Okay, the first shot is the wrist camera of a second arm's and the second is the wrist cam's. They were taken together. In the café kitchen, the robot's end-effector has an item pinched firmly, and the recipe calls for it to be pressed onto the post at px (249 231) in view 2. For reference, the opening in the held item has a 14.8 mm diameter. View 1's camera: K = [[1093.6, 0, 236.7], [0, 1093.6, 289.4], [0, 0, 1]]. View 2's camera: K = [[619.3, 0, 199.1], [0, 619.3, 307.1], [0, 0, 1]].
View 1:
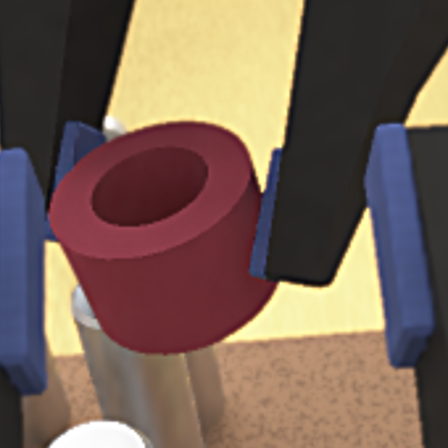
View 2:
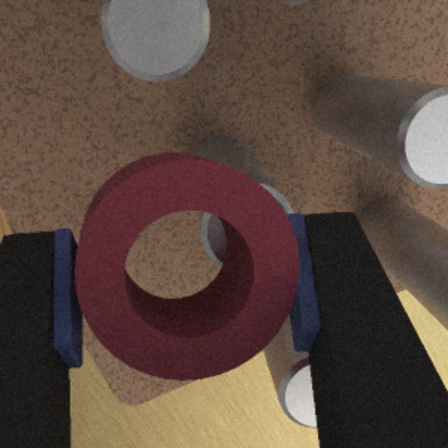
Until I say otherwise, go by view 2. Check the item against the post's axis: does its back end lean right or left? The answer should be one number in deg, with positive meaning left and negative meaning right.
-6.9
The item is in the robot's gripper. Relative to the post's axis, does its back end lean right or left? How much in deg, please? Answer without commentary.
Right, 6.9 deg
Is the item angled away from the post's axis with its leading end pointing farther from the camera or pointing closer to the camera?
Farther
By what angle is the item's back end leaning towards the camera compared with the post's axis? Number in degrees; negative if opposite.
+4.0
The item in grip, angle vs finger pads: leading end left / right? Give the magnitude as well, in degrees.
Left, 6.0 deg
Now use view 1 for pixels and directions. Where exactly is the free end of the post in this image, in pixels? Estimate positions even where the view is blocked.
(118, 289)
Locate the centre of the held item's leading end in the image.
(188, 283)
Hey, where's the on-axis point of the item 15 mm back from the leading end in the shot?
(153, 196)
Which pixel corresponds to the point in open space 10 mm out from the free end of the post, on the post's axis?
(103, 232)
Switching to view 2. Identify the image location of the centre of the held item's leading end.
(174, 247)
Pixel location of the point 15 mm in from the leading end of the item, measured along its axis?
(188, 272)
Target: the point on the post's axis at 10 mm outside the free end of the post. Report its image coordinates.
(258, 252)
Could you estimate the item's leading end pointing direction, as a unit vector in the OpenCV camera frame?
[-0.15, -0.29, 0.95]
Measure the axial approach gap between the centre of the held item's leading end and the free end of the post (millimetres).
3 mm
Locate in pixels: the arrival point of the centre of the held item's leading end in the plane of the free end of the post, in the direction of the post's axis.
(173, 240)
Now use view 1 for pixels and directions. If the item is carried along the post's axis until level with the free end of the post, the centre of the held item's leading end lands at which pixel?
(191, 300)
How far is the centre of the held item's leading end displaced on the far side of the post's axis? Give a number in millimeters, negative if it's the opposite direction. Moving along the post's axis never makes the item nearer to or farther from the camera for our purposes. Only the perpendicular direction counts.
-6
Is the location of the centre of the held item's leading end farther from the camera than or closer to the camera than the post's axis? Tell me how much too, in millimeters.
Closer, 6 mm
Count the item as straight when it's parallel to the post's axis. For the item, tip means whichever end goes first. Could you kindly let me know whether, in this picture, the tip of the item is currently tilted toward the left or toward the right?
The tip is tilted toward the right.
